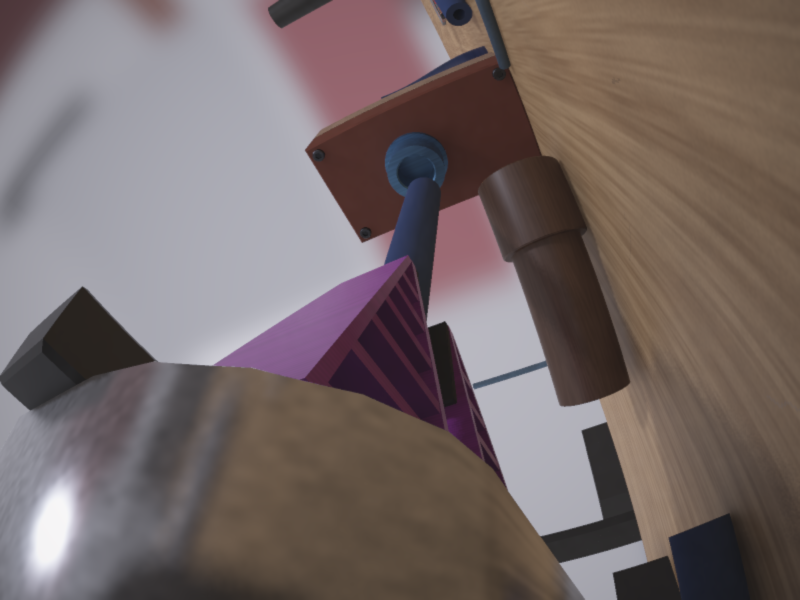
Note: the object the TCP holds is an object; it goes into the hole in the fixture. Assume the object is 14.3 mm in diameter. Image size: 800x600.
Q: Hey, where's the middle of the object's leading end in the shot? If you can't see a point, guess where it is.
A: (424, 193)
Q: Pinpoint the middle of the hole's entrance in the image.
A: (416, 173)
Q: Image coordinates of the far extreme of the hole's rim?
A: (416, 189)
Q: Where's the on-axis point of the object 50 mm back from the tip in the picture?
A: (412, 247)
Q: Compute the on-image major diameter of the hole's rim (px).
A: 37 px
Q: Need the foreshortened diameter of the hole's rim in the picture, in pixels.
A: 34 px
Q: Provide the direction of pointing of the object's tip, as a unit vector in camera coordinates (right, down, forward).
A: [0.12, -0.57, 0.82]
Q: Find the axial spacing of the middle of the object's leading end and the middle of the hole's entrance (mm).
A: 13.3 mm
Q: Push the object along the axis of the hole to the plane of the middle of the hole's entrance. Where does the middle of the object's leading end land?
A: (423, 181)
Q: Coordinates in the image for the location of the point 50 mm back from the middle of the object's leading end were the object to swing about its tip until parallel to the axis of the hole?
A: (425, 254)
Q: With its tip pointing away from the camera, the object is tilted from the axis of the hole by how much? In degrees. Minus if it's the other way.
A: 3
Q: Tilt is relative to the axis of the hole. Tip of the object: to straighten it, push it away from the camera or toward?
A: Toward
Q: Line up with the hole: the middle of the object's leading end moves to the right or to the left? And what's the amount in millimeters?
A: Left, 3.4 mm
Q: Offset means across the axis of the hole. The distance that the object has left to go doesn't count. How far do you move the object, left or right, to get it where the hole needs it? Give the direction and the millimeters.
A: 3.4 mm left
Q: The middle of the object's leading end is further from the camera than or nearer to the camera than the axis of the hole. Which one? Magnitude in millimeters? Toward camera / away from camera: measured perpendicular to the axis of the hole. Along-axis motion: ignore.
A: Further, 4.3 mm
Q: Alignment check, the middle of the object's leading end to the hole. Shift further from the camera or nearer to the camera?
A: Nearer
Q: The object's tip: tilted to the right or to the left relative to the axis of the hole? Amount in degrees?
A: Right, 5 degrees
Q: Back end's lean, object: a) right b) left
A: b
